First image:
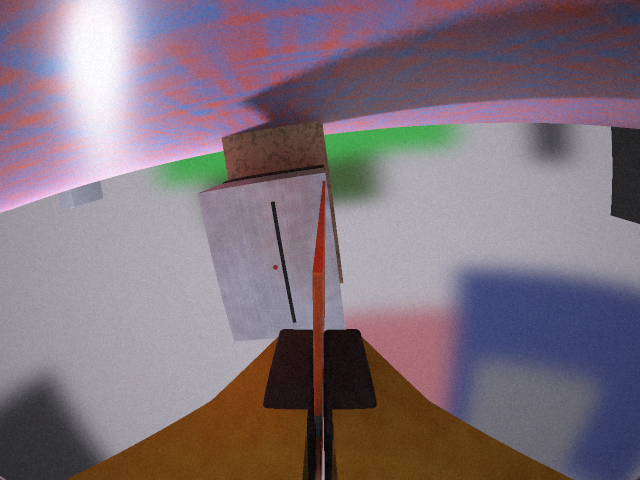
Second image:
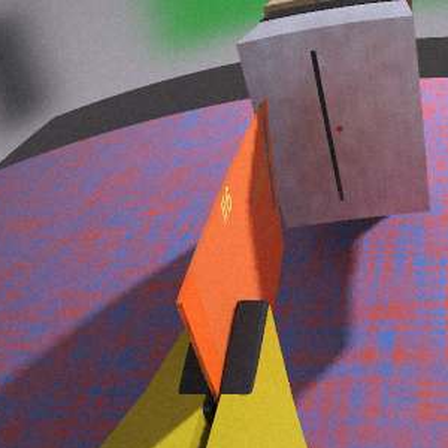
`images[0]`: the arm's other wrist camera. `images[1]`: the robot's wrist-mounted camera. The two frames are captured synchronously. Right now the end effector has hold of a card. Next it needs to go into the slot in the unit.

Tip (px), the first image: [323, 254]
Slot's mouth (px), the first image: [283, 266]
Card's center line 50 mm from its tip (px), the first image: [322, 325]
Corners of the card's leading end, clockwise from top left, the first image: [322, 184], [325, 184], [324, 316], [322, 316]
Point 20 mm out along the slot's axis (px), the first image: [278, 285]
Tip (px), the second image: [273, 178]
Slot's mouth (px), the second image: [328, 130]
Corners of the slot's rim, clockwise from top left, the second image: [310, 53], [315, 52], [344, 198], [339, 199]
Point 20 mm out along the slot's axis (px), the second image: [322, 157]
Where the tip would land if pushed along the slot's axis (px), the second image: [280, 158]
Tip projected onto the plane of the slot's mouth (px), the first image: [323, 243]
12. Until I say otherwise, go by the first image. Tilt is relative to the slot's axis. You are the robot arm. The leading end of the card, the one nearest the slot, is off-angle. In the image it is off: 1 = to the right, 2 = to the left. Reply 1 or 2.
1
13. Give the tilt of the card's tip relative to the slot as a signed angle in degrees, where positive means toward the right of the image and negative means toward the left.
+2°
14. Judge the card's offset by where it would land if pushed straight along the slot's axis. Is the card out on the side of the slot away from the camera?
No
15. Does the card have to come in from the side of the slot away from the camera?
No
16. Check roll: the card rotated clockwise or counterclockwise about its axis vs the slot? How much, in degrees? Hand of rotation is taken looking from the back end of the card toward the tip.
Clockwise, 8°
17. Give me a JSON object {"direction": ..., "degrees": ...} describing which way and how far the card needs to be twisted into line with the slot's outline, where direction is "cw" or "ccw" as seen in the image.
{"direction": "ccw", "degrees": 8}
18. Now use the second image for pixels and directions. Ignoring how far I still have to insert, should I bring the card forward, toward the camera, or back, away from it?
I should bring it forward.
